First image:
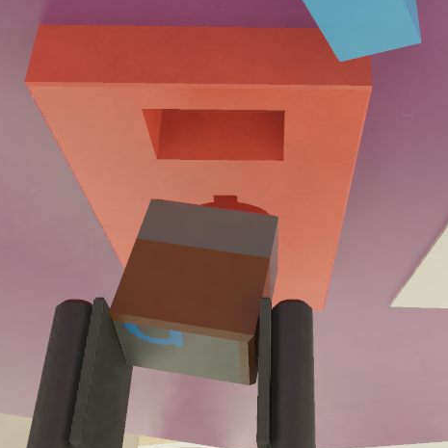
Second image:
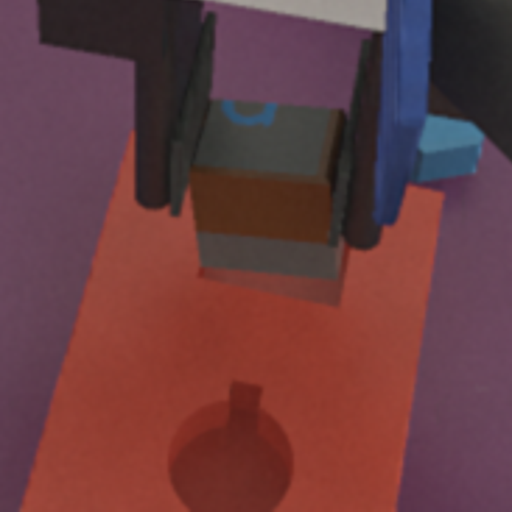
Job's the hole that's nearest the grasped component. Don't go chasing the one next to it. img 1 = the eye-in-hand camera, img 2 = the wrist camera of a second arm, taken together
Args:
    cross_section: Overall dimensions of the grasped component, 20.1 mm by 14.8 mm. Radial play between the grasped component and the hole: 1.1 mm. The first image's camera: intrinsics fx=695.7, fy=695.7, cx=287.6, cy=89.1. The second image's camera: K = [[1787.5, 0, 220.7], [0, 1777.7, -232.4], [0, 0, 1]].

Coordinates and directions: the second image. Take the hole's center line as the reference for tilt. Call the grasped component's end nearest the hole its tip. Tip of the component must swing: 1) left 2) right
1

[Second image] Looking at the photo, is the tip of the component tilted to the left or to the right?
To the right.

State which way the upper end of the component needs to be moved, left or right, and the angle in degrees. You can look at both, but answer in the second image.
Right, 8 degrees

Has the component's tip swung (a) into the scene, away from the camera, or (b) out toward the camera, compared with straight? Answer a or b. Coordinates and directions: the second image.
b

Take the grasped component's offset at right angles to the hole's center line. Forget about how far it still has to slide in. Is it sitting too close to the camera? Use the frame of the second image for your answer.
Yes

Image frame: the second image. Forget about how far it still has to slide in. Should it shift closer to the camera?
No
